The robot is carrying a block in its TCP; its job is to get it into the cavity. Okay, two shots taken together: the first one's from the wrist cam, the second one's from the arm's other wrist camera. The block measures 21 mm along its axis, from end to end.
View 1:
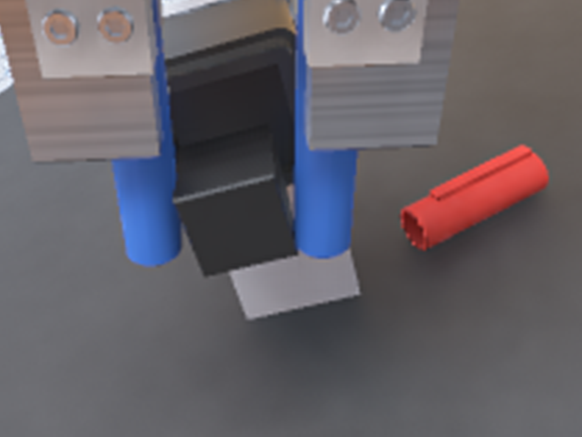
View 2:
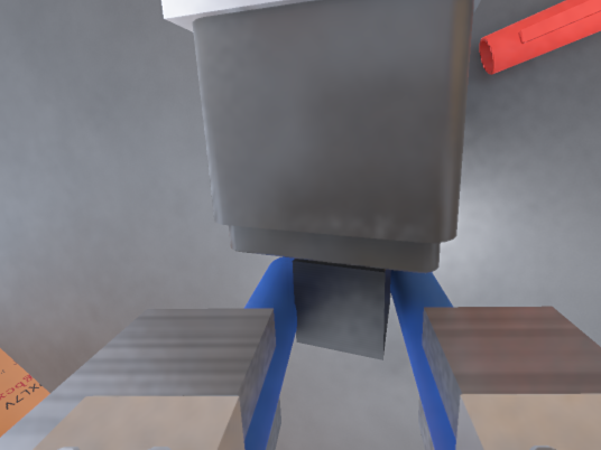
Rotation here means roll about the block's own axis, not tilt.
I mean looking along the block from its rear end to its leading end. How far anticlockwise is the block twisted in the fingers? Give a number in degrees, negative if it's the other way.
14.0

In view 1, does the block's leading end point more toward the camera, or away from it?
away

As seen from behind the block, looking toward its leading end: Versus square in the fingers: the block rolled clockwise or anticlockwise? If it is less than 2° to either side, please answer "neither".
anticlockwise
